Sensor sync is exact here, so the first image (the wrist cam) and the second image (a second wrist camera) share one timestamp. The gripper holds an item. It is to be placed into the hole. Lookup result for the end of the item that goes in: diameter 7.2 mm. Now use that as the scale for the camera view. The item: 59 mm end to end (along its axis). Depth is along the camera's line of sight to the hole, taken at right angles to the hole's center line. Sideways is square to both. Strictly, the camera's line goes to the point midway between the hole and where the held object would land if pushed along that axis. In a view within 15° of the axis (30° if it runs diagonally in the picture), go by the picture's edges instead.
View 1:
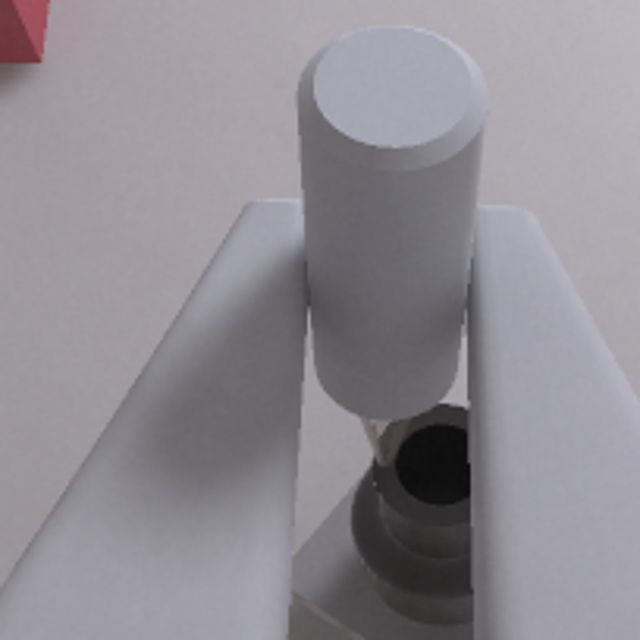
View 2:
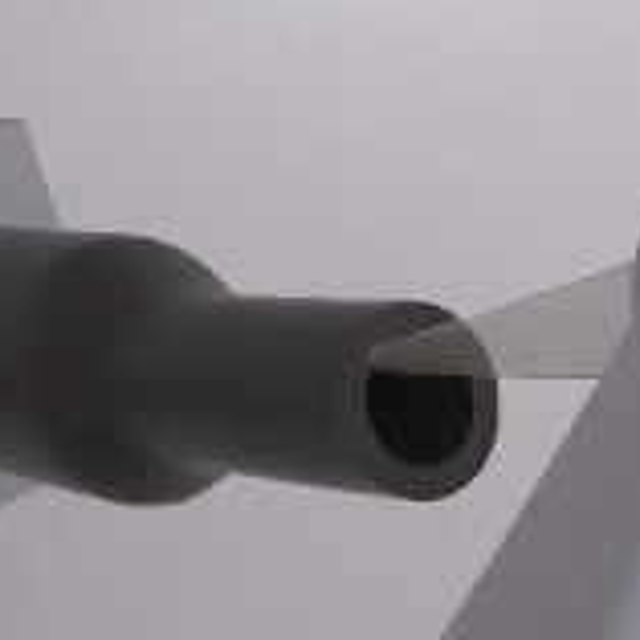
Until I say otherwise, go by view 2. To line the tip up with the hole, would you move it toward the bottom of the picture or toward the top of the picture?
Down

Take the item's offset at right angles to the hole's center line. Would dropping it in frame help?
Yes

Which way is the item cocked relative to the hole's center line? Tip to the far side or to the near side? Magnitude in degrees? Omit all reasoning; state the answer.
Near side, 7°

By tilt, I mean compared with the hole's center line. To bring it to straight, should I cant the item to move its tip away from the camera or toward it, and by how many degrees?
Tip away from the camera, 7°

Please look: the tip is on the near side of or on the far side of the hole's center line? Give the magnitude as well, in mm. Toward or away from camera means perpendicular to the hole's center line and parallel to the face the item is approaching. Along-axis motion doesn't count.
Near side, 5 mm

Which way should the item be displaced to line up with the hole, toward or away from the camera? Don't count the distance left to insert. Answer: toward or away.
away

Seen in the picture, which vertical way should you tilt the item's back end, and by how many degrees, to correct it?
Down, 7°

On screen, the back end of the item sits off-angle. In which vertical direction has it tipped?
Up
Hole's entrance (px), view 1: (441, 464)
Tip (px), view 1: (384, 459)
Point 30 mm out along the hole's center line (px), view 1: (438, 381)
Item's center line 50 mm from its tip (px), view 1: (390, 169)
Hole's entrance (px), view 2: (421, 401)
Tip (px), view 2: (377, 358)
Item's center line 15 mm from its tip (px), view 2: (587, 330)
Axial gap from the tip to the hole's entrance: 2 mm
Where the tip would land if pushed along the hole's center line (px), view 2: (360, 357)
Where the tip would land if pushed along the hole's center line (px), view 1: (384, 462)
